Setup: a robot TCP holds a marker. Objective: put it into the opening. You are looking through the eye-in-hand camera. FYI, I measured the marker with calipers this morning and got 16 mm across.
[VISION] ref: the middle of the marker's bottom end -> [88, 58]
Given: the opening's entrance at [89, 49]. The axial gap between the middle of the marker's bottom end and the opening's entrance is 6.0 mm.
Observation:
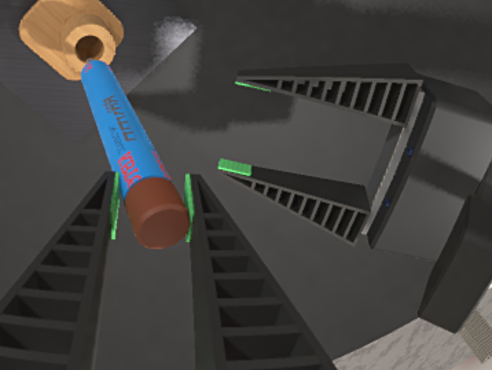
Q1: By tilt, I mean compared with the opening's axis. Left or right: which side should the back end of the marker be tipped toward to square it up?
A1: Left
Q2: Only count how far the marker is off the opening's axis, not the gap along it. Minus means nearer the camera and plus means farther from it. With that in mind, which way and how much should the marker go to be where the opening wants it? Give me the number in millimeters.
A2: -3.0 mm
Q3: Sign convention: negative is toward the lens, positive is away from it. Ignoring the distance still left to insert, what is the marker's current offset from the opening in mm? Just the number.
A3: 3.0
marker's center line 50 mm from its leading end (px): [103, 91]
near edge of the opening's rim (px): [85, 35]
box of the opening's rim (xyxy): [74, 35, 104, 63]
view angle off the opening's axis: 18 degrees
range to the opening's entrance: 25.0 cm
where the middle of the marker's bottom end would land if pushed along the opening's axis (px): [87, 55]
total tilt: 2 degrees
